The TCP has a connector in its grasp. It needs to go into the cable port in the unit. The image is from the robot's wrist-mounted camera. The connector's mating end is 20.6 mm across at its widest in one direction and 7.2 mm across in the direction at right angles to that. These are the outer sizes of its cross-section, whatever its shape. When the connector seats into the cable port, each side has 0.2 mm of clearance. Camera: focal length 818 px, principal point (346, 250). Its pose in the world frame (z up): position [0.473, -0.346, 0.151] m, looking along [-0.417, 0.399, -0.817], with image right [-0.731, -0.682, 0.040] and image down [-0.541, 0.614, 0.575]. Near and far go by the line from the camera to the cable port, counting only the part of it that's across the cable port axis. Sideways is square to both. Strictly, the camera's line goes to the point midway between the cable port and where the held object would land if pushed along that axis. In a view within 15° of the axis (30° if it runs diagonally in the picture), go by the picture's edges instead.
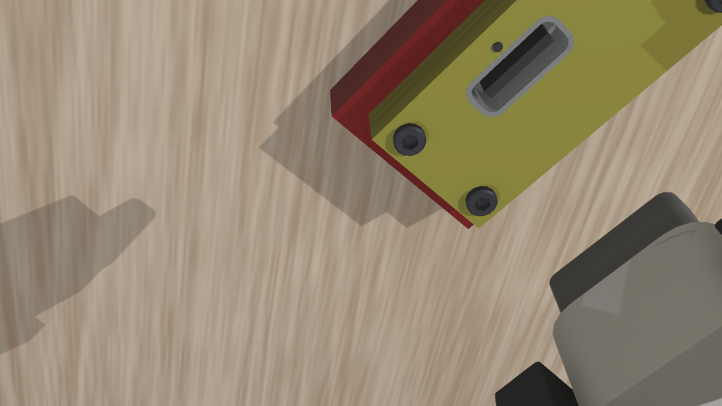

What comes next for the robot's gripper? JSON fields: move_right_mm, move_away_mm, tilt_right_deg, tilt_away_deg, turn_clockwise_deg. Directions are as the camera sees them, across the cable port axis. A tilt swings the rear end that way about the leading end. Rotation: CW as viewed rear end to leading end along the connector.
{"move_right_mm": -0.1, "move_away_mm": 0.0, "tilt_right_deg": 0, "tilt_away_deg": 0, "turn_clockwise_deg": 0}

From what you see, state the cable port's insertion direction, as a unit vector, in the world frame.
[0.00, 0.00, -1.00]

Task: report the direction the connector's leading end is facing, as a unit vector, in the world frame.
[-0.01, 0.00, -1.00]

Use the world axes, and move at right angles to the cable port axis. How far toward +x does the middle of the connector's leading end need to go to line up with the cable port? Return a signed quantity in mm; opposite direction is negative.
0

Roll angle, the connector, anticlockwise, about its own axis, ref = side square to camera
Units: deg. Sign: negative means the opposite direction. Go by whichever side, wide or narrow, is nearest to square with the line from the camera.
+14

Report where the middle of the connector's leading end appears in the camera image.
(618, 249)

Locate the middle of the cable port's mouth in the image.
(519, 68)

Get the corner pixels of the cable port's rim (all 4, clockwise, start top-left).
(467, 92), (548, 17), (573, 43), (492, 116)

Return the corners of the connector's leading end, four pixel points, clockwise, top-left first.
(543, 281), (666, 185), (697, 216), (575, 307)

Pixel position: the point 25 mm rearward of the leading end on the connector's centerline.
(688, 378)

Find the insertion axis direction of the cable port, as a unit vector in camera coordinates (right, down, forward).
[-0.04, -0.58, 0.82]

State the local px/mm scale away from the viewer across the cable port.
4.5

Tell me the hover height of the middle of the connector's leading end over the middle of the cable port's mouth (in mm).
63 mm

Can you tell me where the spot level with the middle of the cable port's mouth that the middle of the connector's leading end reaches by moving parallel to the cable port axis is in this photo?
(519, 67)

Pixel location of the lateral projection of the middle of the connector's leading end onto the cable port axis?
(617, 250)
